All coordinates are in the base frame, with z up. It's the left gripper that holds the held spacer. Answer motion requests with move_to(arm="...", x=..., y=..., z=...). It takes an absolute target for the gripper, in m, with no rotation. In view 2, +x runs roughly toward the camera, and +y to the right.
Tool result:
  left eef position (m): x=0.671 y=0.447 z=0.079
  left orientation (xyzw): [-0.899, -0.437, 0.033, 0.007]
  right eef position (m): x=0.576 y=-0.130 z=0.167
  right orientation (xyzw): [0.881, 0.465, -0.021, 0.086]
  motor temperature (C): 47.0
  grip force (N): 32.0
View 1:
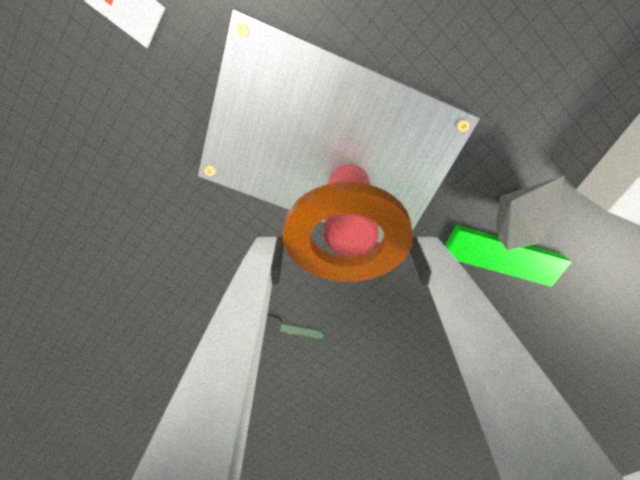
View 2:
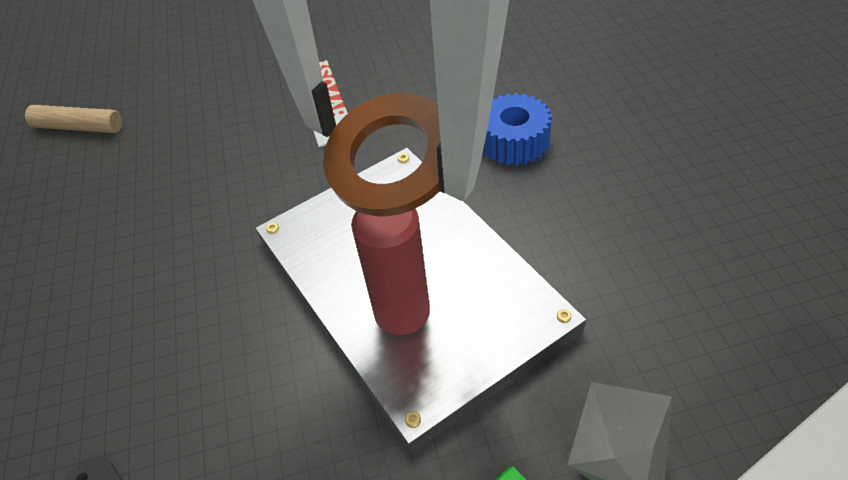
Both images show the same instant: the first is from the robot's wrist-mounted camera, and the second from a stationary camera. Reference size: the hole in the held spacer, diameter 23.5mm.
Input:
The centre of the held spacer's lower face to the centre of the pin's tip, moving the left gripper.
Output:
move_to(arm="left", x=0.680, y=0.442, z=0.064)
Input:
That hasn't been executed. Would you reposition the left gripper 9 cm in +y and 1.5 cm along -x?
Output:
move_to(arm="left", x=0.656, y=0.537, z=0.079)
